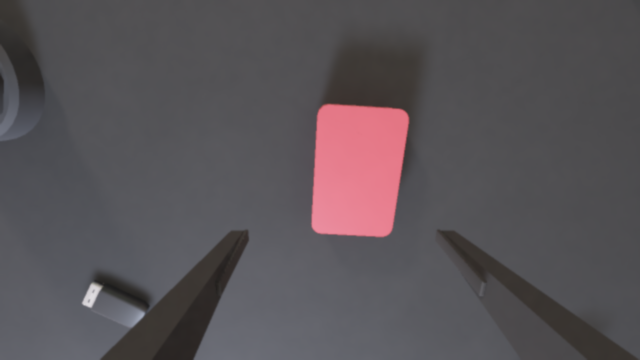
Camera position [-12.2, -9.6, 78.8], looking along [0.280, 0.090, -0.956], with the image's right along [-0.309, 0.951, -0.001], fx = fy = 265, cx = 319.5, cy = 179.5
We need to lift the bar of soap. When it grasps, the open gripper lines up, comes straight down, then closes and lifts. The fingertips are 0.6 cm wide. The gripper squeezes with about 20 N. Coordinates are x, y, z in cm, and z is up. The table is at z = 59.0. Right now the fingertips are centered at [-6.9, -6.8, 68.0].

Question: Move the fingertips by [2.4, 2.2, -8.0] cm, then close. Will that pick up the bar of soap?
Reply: Yes.

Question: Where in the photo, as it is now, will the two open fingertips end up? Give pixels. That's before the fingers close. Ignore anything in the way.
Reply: [296, 217] and [405, 217]

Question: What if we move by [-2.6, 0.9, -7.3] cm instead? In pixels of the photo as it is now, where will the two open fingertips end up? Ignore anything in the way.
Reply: [296, 154] and [419, 154]

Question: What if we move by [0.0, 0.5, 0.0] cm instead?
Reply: [259, 237] and [445, 238]

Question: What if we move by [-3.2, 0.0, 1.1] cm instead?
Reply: [261, 176] and [483, 176]

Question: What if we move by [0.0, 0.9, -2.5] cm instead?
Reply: [276, 216] and [431, 216]

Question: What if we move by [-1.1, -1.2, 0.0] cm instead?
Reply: [227, 206] and [420, 206]

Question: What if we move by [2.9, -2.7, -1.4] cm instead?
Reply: [192, 254] and [353, 255]

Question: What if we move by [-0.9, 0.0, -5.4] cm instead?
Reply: [273, 181] and [406, 181]

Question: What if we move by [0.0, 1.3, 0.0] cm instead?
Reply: [276, 242] and [461, 242]
